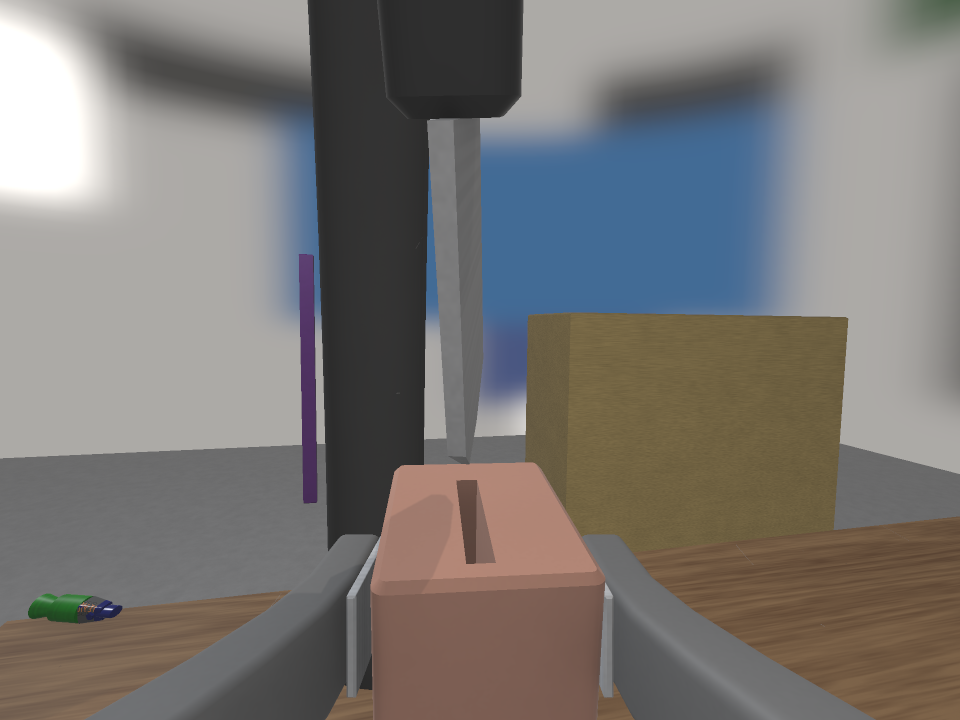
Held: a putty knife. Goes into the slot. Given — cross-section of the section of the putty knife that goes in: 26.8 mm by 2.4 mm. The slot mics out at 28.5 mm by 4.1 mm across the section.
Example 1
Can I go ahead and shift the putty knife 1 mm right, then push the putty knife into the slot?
No. Swing the putty knife's tail end 19.8° farther from the camera, pivoting on its tip. Twist it 10.8° counterclockwise, as seen from its tail end. Then make that move, and guide it straight in.
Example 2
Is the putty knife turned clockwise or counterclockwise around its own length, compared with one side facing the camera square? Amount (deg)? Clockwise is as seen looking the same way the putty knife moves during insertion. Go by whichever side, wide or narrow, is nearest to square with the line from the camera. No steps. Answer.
7.4° clockwise
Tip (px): (469, 441)
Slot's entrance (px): (472, 514)
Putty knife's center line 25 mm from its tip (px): (464, 295)
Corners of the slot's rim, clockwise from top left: (456, 480), (476, 479), (495, 562), (466, 564)
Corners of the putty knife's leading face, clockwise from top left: (469, 420), (476, 420), (469, 464), (461, 464)
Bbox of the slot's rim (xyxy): [456, 479, 495, 564]
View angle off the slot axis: 63.3°
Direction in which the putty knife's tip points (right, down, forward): [0.02, 0.88, 0.48]
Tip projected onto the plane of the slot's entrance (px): (468, 515)
